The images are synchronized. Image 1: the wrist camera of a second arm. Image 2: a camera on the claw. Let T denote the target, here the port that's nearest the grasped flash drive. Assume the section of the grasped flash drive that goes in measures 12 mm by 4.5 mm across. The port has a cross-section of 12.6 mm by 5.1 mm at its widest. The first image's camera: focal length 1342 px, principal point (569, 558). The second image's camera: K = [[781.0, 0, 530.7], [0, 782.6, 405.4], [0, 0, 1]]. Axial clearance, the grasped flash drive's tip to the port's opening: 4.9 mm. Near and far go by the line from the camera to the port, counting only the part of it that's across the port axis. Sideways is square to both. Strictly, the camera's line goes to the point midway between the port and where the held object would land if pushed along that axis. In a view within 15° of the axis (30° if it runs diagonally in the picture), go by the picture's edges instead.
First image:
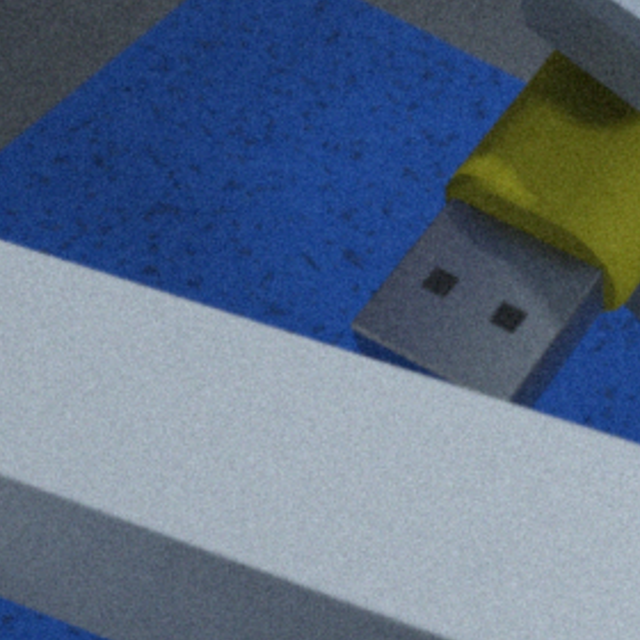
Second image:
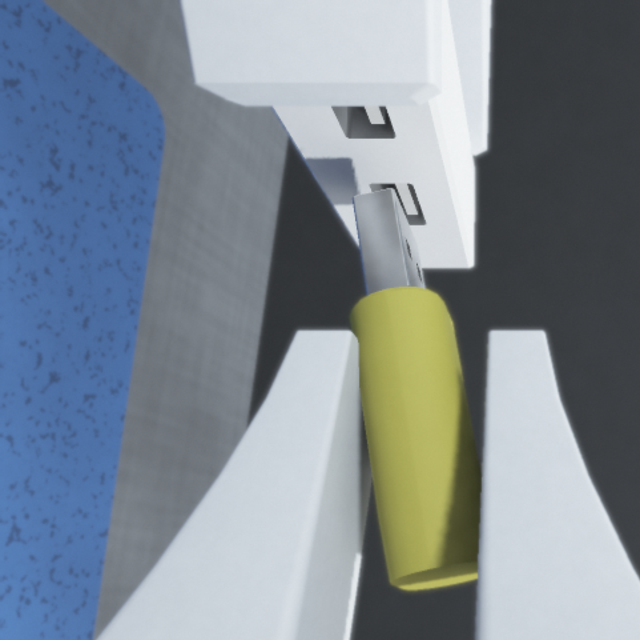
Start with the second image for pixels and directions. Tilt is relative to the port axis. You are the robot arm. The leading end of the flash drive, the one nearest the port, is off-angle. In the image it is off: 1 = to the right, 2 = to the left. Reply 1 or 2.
2
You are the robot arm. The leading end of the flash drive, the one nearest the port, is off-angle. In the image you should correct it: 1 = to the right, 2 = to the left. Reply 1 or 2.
1
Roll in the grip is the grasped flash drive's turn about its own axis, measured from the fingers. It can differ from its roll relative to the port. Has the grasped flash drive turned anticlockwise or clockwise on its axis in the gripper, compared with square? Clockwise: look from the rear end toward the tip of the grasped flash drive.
anticlockwise
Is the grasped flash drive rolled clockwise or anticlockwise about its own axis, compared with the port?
anticlockwise
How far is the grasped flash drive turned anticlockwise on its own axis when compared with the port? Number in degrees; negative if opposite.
3
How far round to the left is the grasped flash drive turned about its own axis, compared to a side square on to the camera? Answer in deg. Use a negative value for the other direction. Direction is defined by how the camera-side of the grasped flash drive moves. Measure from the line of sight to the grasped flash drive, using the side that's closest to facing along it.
9
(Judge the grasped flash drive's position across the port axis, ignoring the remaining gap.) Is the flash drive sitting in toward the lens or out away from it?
in
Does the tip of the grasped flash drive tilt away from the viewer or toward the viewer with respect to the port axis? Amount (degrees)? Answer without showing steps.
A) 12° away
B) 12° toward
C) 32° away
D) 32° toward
A
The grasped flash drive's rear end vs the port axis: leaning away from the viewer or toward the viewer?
toward
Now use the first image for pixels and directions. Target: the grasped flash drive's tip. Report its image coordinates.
(428, 383)
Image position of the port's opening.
(291, 401)
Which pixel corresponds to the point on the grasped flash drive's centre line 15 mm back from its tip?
(553, 219)
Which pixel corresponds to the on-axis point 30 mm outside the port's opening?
(489, 130)
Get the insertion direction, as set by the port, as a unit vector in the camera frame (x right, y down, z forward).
[-0.39, 0.75, -0.53]
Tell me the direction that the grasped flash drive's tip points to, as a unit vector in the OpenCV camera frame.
[-0.53, 0.79, -0.31]
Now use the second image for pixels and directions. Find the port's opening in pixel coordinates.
(399, 205)
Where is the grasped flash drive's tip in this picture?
(386, 221)
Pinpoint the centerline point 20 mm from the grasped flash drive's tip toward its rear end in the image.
(414, 386)
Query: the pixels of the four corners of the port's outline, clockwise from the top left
(367, 183), (412, 183), (427, 225), (388, 225)
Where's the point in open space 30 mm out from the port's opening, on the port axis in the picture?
(392, 452)
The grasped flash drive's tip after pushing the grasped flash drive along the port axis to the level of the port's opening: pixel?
(387, 179)
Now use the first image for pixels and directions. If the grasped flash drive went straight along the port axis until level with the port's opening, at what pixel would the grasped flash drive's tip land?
(393, 437)
